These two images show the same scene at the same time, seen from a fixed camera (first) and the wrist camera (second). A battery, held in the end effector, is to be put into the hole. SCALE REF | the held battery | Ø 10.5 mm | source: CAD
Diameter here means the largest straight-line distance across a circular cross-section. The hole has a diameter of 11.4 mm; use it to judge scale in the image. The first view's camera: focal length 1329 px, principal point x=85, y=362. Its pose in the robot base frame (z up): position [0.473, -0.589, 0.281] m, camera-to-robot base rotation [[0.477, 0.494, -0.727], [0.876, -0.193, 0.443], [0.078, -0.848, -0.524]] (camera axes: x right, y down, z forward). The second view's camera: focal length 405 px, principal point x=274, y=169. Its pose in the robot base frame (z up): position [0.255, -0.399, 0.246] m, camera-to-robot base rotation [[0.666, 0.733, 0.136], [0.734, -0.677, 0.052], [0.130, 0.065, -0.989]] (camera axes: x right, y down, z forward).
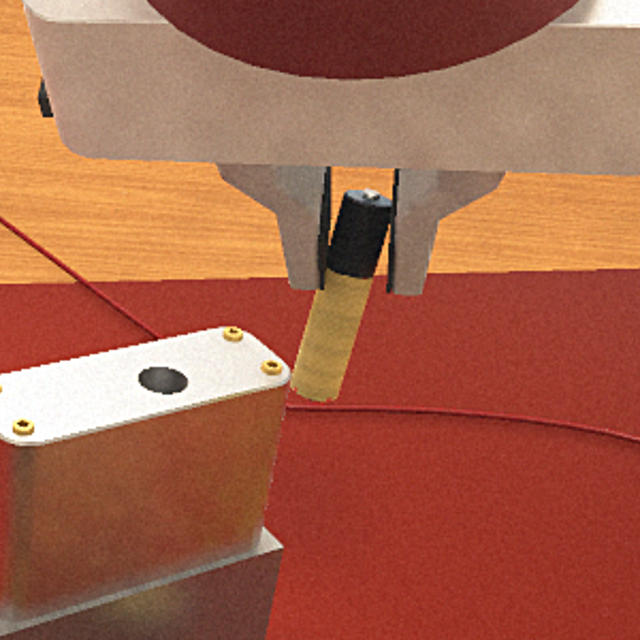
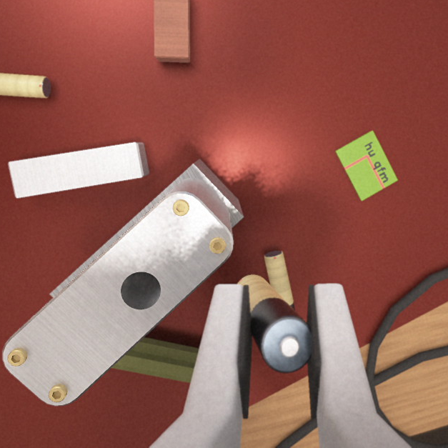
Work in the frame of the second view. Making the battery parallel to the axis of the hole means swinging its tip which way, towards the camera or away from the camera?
towards

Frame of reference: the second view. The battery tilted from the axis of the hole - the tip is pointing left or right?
left

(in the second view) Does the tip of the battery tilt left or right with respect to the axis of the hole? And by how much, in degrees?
3° left

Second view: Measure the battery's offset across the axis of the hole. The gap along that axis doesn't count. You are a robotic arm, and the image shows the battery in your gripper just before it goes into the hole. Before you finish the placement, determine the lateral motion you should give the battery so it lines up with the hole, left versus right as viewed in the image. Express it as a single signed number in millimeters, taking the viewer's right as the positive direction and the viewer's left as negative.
-32.0 mm
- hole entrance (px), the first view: x=163, y=380
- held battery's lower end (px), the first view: x=313, y=391
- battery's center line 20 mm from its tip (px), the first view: x=338, y=306
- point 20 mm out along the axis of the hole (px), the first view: x=173, y=300
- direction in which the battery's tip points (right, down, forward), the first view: [-0.19, 0.89, 0.42]
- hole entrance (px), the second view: x=140, y=290
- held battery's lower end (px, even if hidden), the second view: x=252, y=292
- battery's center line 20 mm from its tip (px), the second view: x=264, y=310
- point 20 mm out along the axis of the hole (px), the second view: x=125, y=320
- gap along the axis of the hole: 4.7 mm
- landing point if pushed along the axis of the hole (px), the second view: x=250, y=286
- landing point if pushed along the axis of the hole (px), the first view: x=309, y=409

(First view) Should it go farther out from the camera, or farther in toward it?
Farther out from the camera, 2.2 mm.

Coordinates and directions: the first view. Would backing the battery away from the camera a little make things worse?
No
